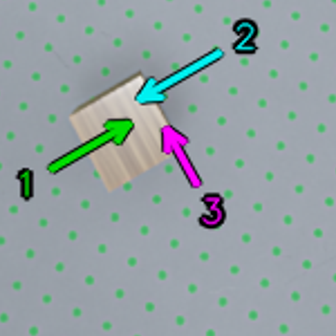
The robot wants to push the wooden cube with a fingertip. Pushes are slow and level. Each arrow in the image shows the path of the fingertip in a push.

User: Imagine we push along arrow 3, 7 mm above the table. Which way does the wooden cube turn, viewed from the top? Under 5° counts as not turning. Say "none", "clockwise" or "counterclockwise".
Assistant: counterclockwise
